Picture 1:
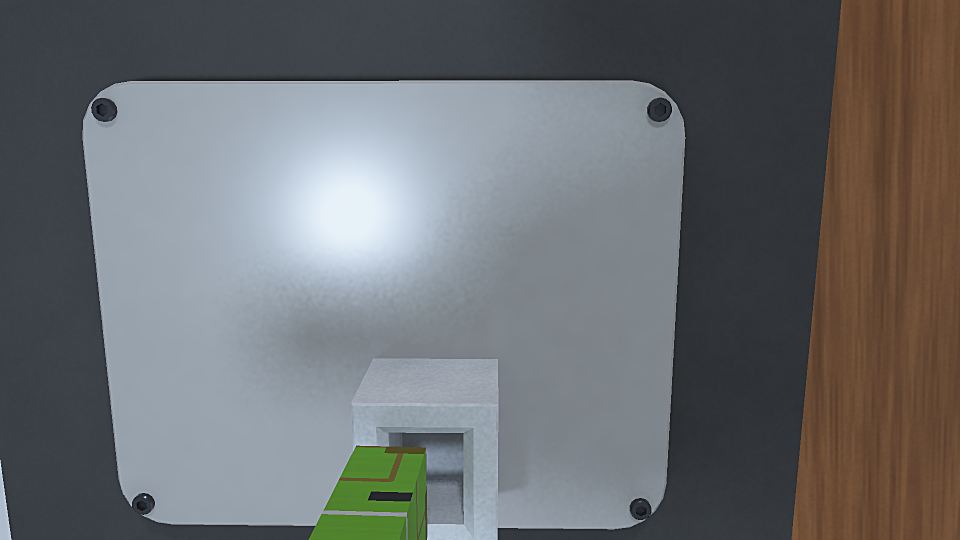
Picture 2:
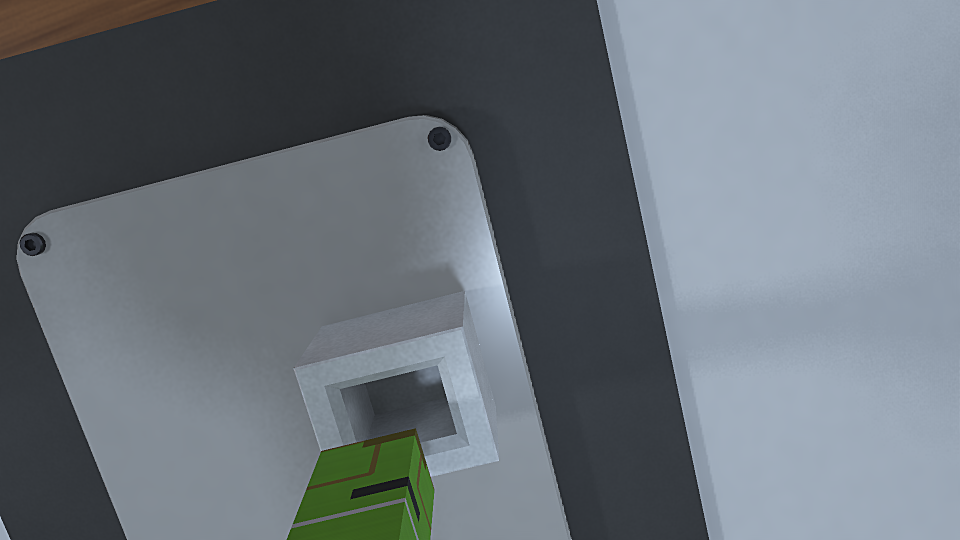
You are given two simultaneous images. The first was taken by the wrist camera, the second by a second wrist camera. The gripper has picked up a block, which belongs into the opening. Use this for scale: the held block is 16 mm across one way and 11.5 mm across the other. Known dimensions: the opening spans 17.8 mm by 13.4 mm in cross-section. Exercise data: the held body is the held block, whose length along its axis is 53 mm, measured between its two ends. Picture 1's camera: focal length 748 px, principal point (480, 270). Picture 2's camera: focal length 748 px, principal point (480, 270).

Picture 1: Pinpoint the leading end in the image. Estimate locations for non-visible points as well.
(392, 489)

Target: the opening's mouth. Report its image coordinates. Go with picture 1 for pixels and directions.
(425, 484)

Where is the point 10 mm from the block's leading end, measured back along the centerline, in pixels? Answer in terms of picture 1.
(381, 521)

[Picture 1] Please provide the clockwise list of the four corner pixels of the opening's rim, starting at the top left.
(387, 437), (462, 437), (463, 529), (389, 529)

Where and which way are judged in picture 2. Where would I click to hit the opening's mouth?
(397, 416)

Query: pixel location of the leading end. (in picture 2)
(378, 468)

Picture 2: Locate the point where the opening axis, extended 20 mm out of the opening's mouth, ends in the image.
(383, 471)

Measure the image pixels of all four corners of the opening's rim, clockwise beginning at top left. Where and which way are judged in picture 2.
(337, 393), (437, 369), (456, 438), (359, 461)

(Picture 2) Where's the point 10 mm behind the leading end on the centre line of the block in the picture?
(371, 501)

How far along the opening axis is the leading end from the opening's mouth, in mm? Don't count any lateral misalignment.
9 mm

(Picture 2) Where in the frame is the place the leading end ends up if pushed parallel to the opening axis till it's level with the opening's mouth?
(385, 444)

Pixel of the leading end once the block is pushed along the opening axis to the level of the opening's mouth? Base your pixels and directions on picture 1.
(399, 465)

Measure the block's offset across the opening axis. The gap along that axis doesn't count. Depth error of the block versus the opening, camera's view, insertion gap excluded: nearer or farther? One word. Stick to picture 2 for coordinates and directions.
farther

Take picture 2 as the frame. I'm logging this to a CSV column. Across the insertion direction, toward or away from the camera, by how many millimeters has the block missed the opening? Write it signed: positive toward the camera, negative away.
-6

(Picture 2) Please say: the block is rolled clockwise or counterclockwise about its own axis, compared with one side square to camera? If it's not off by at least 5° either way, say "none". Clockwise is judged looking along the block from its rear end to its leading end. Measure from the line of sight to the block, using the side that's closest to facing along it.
Counterclockwise

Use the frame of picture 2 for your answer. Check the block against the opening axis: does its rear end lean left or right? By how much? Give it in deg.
1° right

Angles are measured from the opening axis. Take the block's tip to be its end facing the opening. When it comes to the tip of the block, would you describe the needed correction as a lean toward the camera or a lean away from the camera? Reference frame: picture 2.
Away

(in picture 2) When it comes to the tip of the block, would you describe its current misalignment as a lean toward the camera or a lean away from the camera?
Toward

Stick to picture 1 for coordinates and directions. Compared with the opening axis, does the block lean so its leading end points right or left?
Right

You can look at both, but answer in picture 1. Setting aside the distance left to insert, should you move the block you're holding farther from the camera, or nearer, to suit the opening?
Farther

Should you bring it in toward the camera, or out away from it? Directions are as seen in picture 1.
Out away from it
